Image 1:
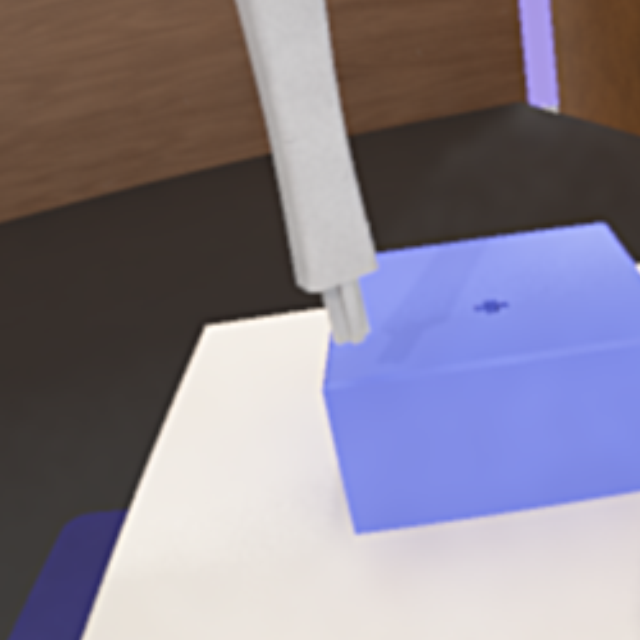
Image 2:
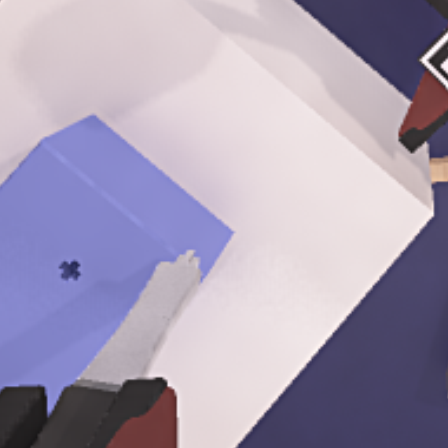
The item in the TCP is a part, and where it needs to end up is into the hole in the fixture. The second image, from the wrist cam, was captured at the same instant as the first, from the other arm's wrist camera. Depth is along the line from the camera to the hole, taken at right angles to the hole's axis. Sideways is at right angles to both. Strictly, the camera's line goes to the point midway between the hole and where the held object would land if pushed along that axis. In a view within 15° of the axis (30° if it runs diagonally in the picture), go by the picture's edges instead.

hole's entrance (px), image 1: x=491, y=306
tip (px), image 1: x=352, y=337
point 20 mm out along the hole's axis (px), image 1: x=477, y=189
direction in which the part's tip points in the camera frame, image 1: [0.13, 0.89, 0.44]
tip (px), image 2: x=189, y=259
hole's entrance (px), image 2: x=69, y=270
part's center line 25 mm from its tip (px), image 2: x=152, y=319
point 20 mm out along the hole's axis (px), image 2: x=21, y=314
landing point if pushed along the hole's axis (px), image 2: x=202, y=241
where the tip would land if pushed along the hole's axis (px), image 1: x=364, y=399

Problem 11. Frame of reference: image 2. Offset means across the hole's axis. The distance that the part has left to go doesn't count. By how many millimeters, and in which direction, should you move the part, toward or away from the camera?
27 mm away from the camera

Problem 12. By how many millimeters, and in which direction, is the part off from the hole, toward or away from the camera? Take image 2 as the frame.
27 mm toward the camera

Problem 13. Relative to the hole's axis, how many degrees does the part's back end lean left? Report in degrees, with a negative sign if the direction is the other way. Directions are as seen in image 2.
-2

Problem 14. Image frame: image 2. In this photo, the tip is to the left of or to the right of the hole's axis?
right

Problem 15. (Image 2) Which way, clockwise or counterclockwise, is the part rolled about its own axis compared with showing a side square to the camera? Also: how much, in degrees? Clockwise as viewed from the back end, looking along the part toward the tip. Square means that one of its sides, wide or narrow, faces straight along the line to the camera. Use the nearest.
Can't tell exactly from this view: probably between 6° counterclockwise and 35° counterclockwise. A closer look or another angle would help.

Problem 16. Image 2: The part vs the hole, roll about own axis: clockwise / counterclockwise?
counterclockwise
